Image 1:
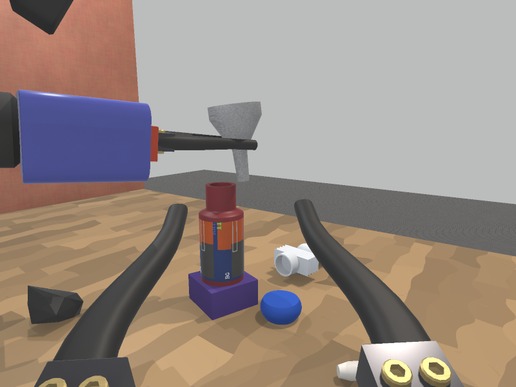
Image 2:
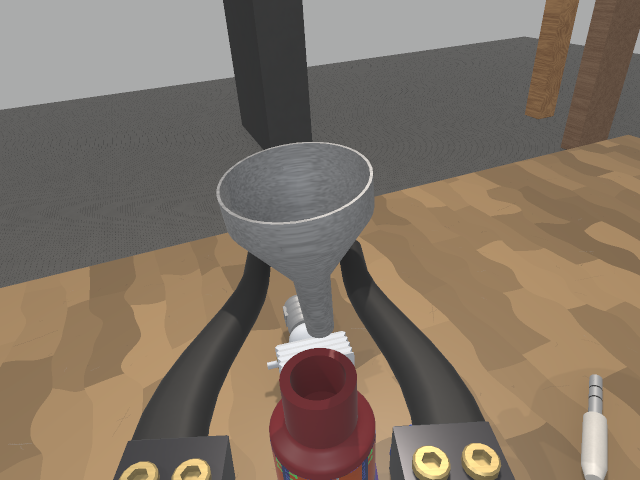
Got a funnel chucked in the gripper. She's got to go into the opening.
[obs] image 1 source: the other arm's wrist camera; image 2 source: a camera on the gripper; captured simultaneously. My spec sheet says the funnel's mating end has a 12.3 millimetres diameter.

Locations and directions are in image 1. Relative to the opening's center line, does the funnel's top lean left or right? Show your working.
Tip at (243, 180)
50 mm back along its center line: (235, 119)
If it were straight, that would be at (243, 119)
The difference has a component of 7.2 px left
At about 1.24 px/mm, that's 7.2 / 1.24 = 5.8 mm
Its top leans asin(5.8 / 50) = 7° that way, so its tip points right
Answer: Left
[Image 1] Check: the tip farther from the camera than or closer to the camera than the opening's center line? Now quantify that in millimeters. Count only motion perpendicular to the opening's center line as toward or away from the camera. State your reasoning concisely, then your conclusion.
Image 1: tip at (243, 180), opening at (220, 184)
Image 2: tip at (320, 327), opening at (318, 376)
Let g be the gap along the axis, d the offset away from image 1's camera, and s the offset to the right in image 1
s ≈ 18.8 mm
In image 1 it looks 3.0 mm out along the axis: 0.98 g + 0.17 d - 0.01 s = 3.0
In image 2 it looks 2.4 mm across the axis (right is positive): -0.85 d + 0.53 s = 2.4
Solving: g = 1.7 mm, d = 8.9 mm
Answer: Farther, 8.9 mm
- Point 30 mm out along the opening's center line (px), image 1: (219, 147)
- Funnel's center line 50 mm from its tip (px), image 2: (300, 212)
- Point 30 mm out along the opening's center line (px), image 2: (311, 304)
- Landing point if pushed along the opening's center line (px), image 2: (320, 330)
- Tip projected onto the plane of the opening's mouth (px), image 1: (243, 182)
